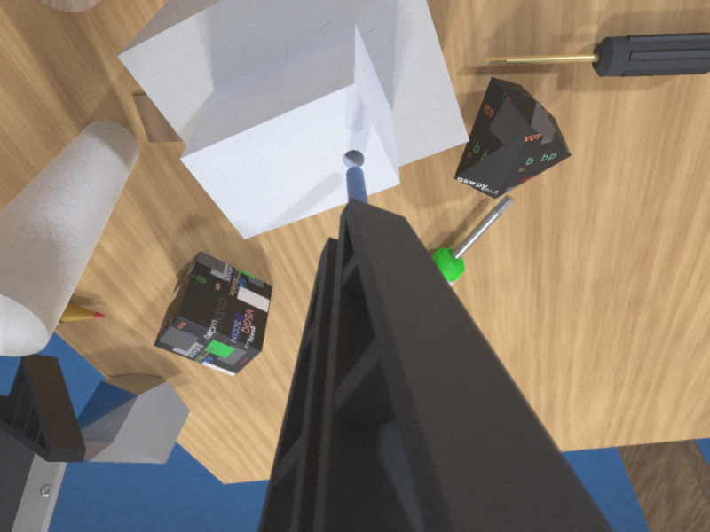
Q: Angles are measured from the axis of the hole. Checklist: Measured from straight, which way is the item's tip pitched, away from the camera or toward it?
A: The tip is pitched 7.9° away from the camera.
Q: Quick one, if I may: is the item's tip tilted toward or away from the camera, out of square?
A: Away
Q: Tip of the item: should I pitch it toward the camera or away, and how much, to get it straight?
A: Toward, 7.9°
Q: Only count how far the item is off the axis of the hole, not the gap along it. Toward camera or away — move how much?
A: 0.7 mm toward the camera.
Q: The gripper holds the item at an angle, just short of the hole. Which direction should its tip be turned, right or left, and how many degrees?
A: Right, 3.1 degrees
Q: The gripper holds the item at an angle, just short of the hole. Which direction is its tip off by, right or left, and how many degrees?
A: Left, 3.1 degrees
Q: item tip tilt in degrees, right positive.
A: -3.1
